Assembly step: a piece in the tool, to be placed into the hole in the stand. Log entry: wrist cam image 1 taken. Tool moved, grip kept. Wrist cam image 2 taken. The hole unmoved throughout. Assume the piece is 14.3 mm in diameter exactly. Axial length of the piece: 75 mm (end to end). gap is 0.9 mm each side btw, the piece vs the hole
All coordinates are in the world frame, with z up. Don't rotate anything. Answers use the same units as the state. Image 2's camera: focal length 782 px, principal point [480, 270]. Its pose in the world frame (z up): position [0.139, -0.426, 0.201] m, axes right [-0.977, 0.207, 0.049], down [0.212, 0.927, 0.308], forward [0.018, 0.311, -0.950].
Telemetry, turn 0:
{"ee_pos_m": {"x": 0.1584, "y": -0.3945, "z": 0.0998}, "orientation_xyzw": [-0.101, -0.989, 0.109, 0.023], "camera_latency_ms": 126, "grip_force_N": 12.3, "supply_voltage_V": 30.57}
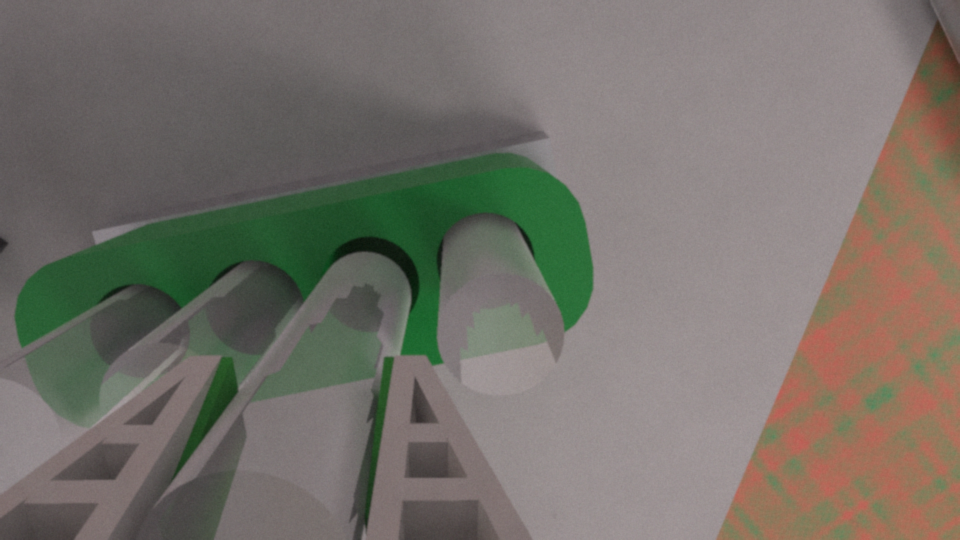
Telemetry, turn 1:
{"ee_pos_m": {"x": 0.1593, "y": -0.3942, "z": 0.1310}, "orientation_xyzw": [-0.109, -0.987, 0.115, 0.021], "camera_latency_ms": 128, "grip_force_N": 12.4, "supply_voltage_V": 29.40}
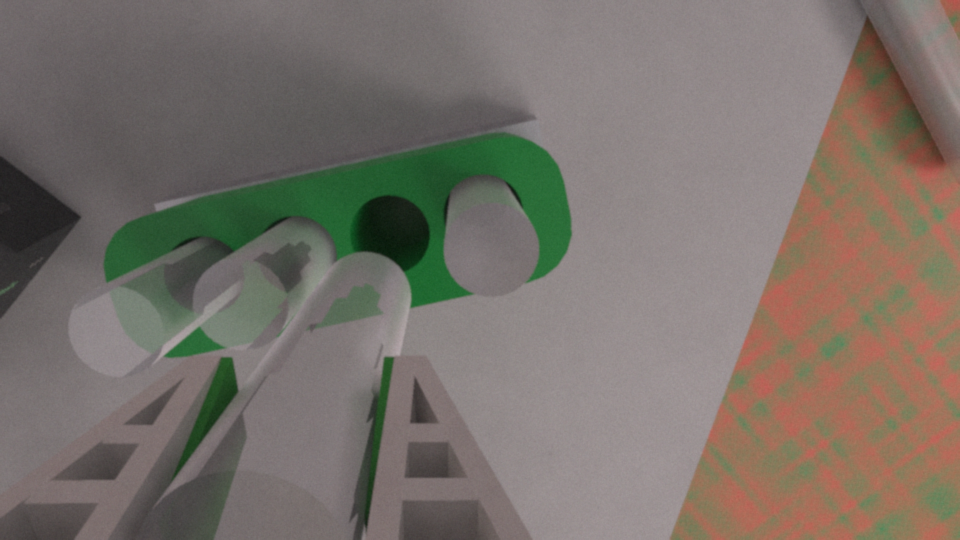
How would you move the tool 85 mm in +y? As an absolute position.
{"x": 0.1593, "y": -0.3092, "z": 0.1310}
